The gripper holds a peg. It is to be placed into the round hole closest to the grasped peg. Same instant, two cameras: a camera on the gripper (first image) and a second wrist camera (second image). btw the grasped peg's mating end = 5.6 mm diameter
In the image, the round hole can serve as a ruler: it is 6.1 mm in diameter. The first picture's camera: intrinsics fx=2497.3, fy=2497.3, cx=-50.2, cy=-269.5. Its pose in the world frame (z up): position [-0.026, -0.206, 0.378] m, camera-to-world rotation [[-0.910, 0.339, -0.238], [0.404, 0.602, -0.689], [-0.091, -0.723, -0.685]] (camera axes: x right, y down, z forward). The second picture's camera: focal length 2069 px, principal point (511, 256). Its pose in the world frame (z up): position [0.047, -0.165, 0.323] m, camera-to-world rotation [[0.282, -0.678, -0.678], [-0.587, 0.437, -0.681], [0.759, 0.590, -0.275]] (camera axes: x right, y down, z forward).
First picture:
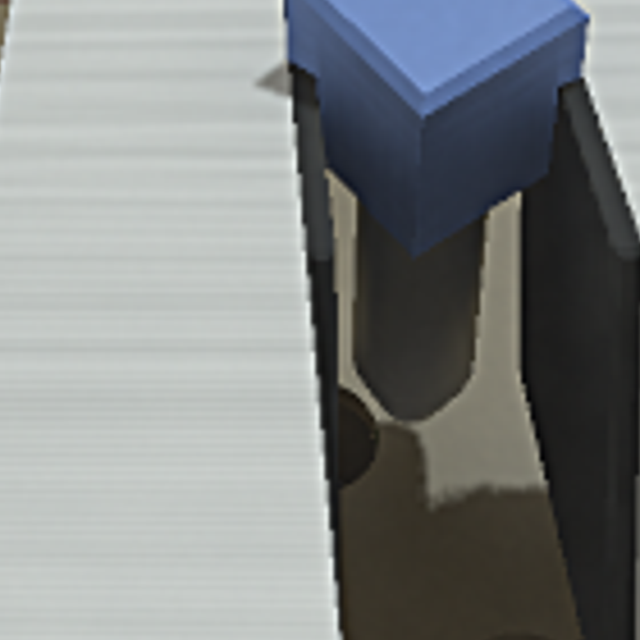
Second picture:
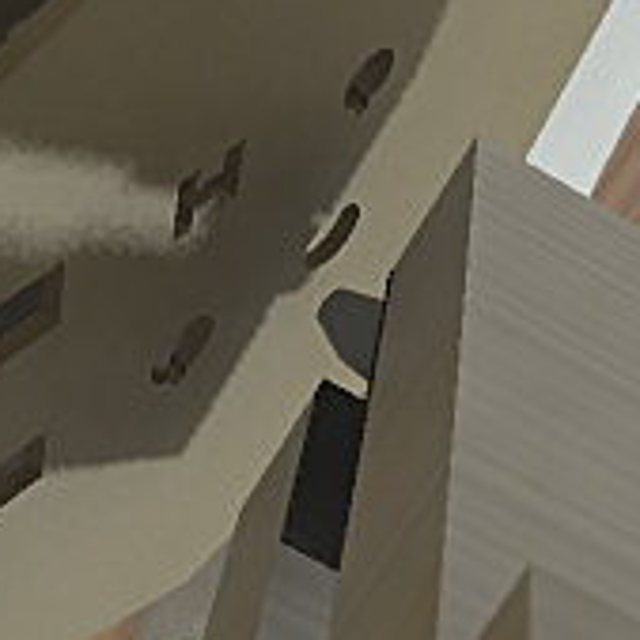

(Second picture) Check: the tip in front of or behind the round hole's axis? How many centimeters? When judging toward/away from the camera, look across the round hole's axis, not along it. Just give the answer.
0.23 cm behind
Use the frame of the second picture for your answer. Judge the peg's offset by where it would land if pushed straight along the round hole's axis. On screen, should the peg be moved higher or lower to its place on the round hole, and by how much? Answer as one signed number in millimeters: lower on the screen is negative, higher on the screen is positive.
+3.9 mm
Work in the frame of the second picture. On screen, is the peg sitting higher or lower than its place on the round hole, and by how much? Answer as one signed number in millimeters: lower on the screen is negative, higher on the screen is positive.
-3.9 mm
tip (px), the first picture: (410, 394)
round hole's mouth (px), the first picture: (314, 434)
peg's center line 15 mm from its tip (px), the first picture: (422, 205)
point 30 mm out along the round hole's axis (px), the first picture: (321, 30)
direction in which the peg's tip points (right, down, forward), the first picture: [0.09, 0.72, 0.68]
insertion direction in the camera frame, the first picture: [0.09, 0.72, 0.68]
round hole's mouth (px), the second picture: (331, 237)
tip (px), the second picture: (330, 303)
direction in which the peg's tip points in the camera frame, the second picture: [-0.76, -0.59, 0.28]
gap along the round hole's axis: 0.23 cm
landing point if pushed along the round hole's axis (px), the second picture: (306, 284)
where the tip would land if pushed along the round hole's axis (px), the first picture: (408, 421)
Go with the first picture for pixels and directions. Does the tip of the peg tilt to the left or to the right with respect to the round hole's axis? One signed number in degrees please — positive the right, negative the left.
0
